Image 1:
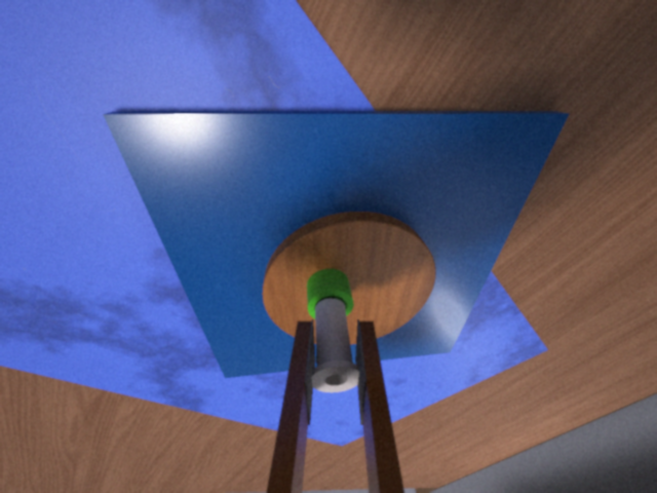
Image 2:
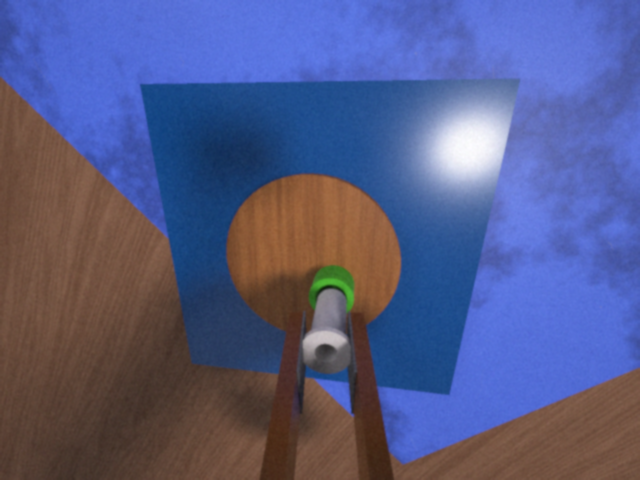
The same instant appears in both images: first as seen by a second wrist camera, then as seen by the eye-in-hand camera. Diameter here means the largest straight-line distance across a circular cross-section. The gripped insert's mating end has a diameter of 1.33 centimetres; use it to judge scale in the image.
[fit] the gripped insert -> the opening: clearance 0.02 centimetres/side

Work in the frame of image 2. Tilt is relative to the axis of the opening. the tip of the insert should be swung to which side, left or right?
right
